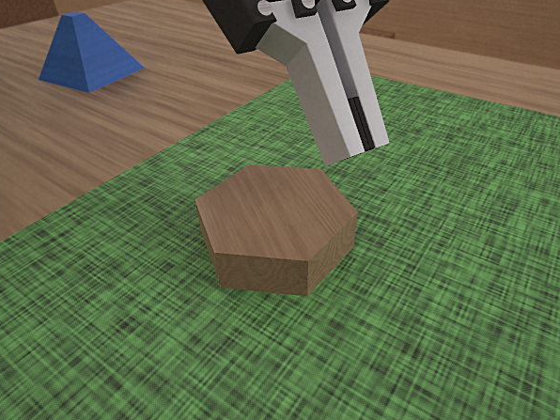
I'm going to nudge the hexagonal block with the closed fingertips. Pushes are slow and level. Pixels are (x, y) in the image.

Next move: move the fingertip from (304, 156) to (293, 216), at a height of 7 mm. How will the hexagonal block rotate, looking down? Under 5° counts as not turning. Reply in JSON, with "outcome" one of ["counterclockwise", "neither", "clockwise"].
{"outcome": "clockwise"}

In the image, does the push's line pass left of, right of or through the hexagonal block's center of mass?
Right of it

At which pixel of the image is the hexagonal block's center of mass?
(275, 223)

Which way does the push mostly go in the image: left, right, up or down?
down
